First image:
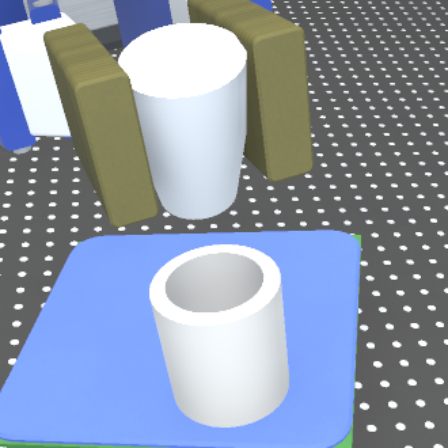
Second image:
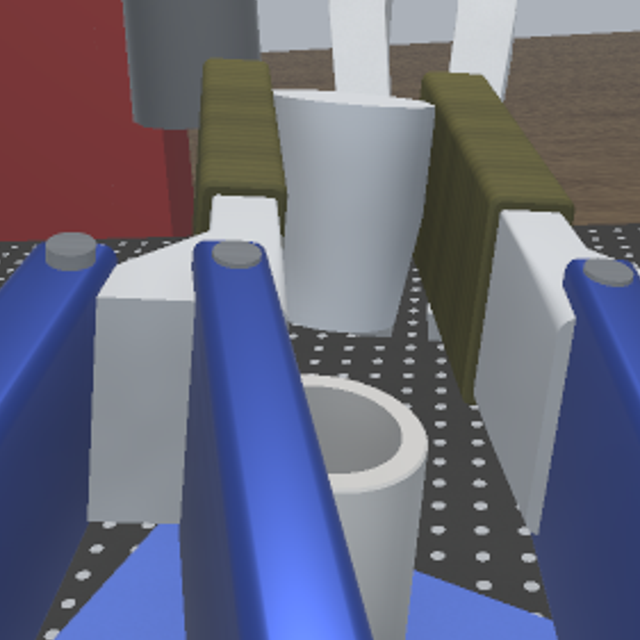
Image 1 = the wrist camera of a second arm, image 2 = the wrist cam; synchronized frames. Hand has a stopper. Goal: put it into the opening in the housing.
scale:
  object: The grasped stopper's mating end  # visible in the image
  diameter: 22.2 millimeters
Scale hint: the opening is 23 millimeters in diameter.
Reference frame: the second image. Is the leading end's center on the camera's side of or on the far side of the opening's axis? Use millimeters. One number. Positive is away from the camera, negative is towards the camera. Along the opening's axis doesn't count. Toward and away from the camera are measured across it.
-4.7
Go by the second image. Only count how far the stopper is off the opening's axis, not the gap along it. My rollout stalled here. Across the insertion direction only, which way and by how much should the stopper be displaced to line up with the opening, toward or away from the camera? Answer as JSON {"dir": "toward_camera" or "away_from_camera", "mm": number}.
{"dir": "away_from_camera", "mm": 4.7}
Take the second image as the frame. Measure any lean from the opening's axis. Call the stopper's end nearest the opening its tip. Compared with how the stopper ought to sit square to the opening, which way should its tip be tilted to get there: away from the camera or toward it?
Away from the camera
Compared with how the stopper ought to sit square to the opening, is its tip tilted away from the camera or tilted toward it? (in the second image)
Toward it
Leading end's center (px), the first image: (198, 192)
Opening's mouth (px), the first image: (214, 281)
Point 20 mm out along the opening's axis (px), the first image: (201, 204)
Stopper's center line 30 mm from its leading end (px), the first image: (182, 61)
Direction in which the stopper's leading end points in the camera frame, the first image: [0.08, 0.55, 0.83]
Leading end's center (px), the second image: (335, 315)
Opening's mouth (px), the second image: (324, 426)
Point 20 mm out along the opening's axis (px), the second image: (337, 301)
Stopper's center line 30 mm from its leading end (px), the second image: (351, 101)
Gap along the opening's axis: 20.2 mm
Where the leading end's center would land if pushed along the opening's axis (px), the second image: (322, 444)
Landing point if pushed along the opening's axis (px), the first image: (211, 269)
